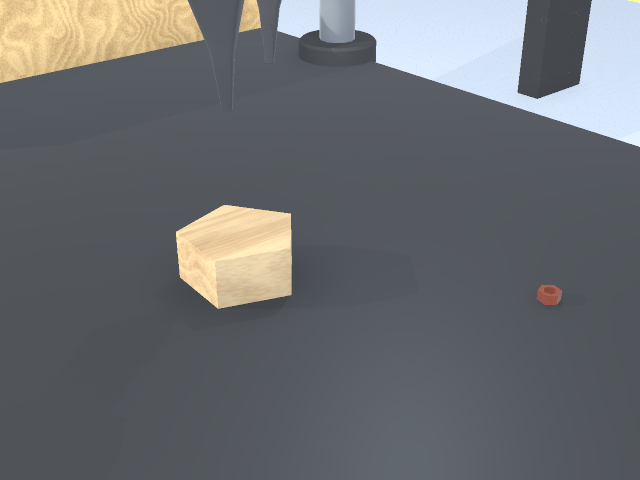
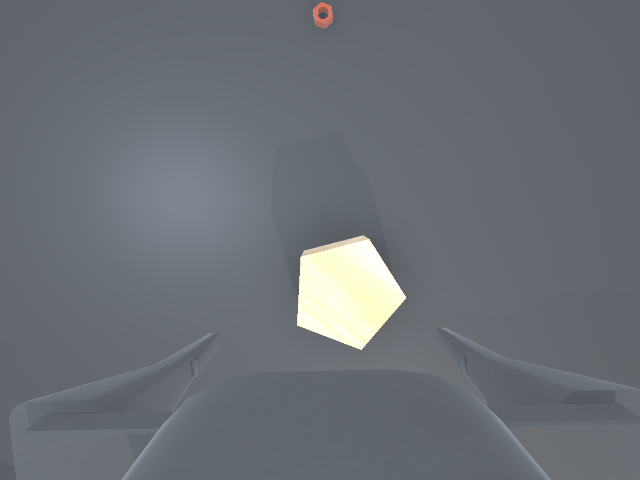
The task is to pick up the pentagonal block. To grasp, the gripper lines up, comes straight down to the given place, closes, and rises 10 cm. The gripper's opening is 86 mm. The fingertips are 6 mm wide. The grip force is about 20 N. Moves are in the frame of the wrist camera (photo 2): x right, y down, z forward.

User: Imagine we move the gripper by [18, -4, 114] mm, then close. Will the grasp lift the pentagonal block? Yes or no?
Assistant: Yes
